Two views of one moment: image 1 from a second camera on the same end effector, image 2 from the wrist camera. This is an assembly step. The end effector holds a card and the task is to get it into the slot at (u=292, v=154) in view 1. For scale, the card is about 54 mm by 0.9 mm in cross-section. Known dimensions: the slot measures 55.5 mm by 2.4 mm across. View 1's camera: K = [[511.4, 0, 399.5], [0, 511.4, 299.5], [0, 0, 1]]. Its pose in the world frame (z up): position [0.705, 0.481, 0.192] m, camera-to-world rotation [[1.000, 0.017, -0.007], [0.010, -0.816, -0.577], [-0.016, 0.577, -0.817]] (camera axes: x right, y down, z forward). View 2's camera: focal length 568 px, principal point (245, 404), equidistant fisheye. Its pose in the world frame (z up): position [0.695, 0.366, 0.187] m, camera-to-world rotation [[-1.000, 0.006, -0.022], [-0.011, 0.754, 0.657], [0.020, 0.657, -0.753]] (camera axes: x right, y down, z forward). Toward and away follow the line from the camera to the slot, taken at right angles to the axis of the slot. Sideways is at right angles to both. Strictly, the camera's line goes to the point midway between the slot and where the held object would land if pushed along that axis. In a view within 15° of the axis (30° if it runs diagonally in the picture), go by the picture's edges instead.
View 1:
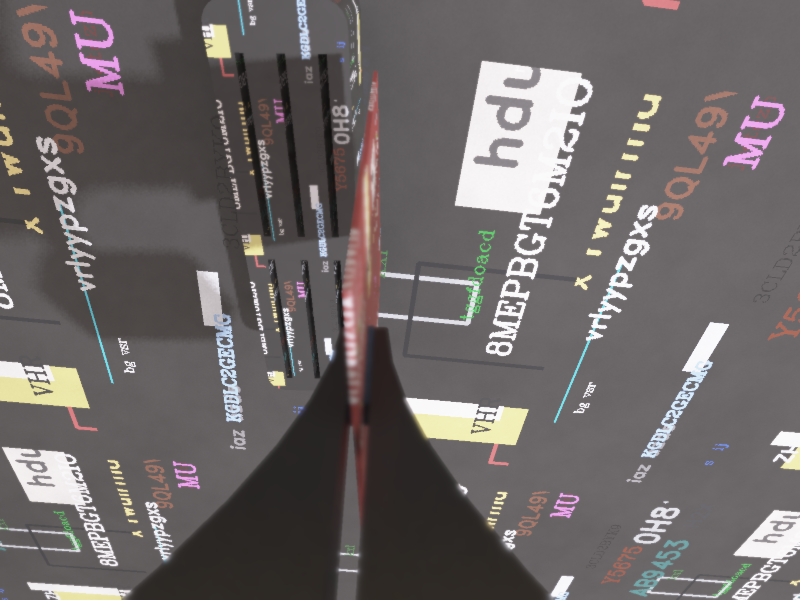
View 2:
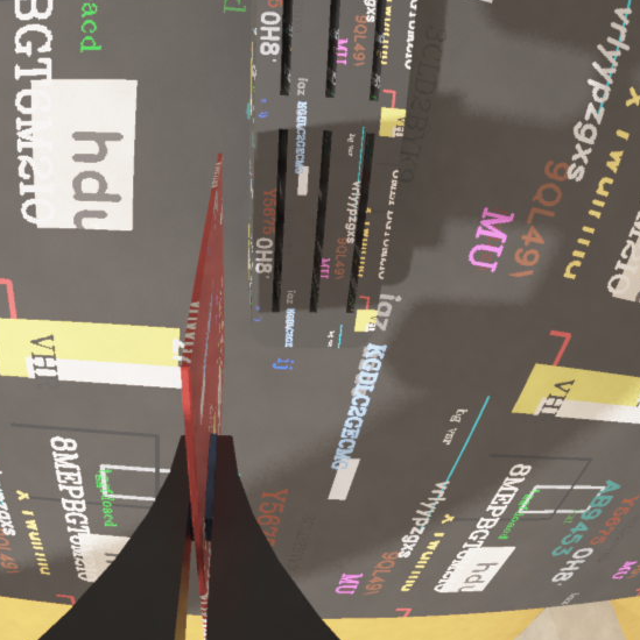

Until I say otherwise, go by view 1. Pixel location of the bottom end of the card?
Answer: (377, 177)
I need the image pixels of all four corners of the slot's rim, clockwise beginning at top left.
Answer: (276, 53), (285, 53), (305, 237), (297, 236)
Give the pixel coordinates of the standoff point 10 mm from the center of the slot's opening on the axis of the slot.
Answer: (285, 166)
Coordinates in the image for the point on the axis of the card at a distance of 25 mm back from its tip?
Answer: (374, 224)
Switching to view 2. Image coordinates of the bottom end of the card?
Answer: (221, 260)
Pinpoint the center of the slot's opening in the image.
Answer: (320, 227)
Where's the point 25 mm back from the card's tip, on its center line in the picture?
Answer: (217, 308)
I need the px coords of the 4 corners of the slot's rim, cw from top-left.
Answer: (323, 130), (332, 130), (317, 312), (309, 312)
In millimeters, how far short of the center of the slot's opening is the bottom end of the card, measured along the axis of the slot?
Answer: 19.1 mm
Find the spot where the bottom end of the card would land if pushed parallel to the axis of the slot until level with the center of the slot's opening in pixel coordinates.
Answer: (222, 229)
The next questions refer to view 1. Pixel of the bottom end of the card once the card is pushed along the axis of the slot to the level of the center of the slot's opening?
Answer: (381, 153)
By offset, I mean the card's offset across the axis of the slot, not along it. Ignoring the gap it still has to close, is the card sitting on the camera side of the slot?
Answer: Yes
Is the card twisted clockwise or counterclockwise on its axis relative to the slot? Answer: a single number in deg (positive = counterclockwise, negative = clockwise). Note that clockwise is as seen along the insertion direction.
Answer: +0.1
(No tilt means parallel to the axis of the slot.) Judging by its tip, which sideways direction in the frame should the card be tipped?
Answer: Right
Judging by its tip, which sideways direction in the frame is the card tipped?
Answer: Left
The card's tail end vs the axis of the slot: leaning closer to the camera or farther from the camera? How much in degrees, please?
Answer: 2.3° farther
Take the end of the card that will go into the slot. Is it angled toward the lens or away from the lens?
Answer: Toward the lens
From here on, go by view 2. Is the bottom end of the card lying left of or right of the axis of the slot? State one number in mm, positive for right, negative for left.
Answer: -26.4
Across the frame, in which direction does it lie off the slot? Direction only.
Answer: left
